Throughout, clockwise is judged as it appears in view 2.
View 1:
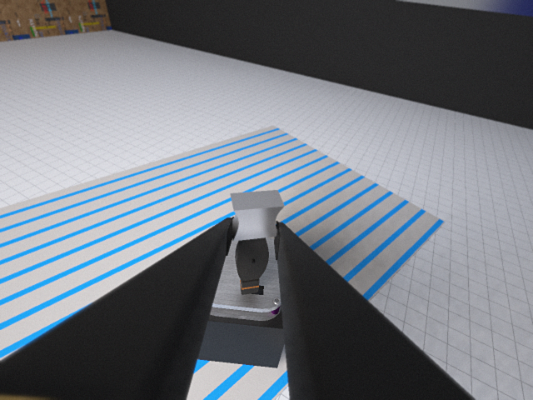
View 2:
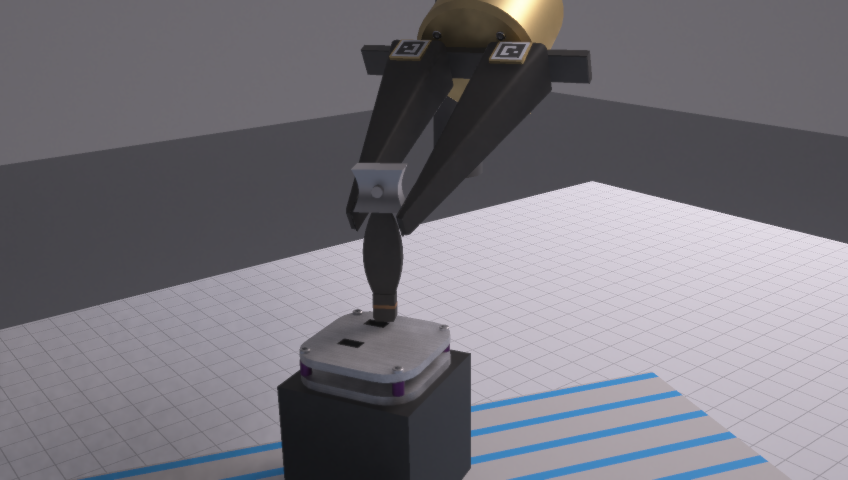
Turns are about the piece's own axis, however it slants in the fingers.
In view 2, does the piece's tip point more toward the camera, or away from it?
away
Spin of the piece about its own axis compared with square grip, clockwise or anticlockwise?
anticlockwise
